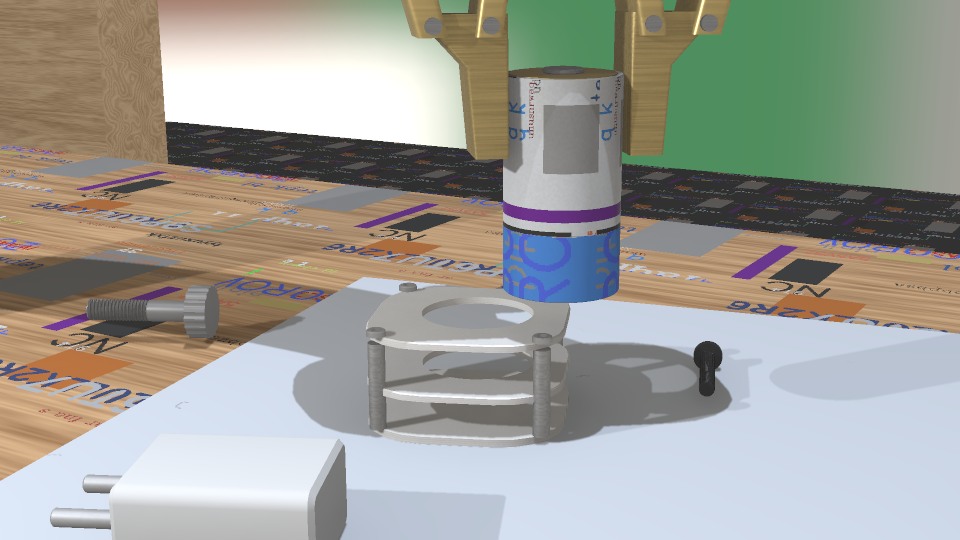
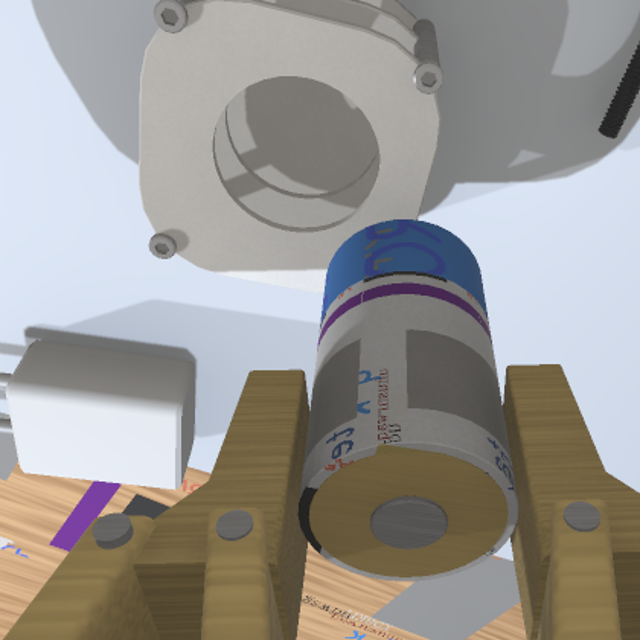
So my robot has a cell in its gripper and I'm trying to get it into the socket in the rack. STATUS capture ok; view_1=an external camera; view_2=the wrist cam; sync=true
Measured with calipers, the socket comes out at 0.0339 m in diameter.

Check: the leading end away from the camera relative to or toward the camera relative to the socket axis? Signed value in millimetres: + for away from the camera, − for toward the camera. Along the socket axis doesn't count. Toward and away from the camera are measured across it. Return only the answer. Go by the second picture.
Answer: 19.9

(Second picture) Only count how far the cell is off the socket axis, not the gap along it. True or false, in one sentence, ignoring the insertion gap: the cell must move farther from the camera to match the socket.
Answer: False, it must not move farther from the camera.

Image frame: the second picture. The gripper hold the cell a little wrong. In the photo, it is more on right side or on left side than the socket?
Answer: Right side

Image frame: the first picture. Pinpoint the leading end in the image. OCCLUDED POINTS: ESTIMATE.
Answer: (560, 288)

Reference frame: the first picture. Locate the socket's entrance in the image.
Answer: (477, 312)

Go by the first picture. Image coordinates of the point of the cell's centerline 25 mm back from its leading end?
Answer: (561, 201)

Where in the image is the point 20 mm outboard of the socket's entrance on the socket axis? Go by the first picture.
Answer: (477, 248)

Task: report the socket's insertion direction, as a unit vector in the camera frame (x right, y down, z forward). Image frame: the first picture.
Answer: [0.00, 0.97, 0.25]

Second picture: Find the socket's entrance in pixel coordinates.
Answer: (297, 159)

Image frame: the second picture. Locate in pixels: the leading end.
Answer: (403, 287)

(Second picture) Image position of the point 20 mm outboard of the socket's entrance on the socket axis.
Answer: (286, 207)

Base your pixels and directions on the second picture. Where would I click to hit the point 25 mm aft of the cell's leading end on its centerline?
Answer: (405, 364)

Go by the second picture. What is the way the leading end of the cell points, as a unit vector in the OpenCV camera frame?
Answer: [-0.03, -0.65, 0.76]

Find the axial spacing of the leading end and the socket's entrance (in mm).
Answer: 13.1

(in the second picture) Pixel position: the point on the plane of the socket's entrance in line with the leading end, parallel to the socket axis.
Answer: (403, 254)

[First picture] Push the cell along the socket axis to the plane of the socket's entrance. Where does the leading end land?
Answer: (560, 332)
